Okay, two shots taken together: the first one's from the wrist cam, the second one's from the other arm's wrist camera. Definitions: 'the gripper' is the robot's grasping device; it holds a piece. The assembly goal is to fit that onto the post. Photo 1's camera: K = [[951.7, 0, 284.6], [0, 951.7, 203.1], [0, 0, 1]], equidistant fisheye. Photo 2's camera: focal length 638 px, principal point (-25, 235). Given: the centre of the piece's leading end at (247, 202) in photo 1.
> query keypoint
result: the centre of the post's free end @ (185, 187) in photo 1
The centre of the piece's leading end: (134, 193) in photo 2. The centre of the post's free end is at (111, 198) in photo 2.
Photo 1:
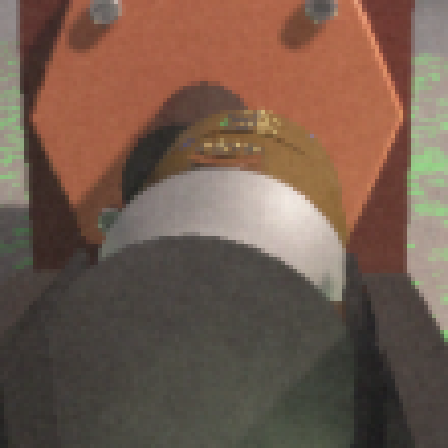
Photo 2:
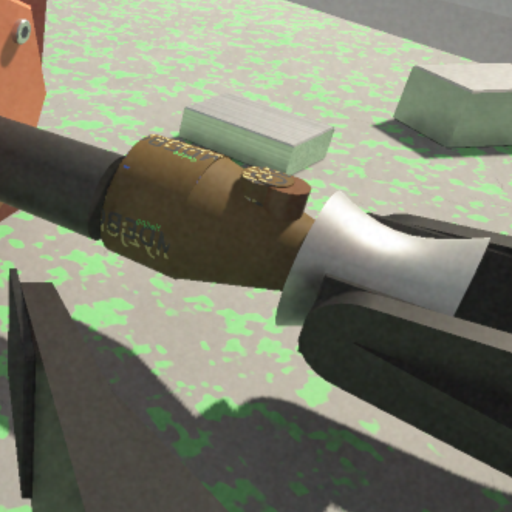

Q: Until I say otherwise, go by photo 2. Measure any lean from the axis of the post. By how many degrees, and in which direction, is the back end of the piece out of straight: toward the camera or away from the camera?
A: 2°, toward the camera

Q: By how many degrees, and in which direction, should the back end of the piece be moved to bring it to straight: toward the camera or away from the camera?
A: 2°, away from the camera

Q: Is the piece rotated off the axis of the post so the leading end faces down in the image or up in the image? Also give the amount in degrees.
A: 1° up

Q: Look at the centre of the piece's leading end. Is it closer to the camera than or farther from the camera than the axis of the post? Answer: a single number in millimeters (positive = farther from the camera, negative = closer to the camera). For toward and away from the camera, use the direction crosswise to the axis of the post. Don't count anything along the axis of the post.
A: +9.2

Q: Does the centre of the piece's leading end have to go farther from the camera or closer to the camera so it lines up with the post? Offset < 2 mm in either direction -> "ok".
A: closer
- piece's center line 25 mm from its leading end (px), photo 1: (233, 255)
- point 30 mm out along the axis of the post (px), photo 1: (164, 249)
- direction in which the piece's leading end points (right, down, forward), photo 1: [0.03, -0.26, 0.96]
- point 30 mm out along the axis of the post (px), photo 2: (246, 248)
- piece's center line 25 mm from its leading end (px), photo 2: (238, 233)
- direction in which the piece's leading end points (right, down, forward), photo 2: [-0.74, -0.37, 0.56]
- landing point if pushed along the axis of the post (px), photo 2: (129, 192)
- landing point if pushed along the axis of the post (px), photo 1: (247, 201)
